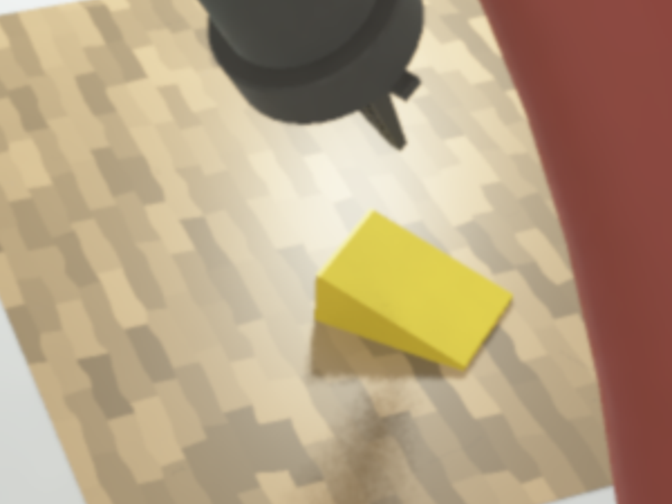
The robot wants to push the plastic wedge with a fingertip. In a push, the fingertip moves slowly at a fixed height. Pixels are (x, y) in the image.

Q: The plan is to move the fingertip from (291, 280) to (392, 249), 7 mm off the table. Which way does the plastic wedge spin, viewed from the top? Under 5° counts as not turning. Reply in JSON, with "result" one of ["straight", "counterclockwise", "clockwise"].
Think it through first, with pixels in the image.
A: In the image, it goes mostly right.
The center of mass is at (395, 287).
The push's line passes above the center of mass.
Pushing right, above the center of mass, turns it clockwise.
Answer: {"result": "clockwise"}
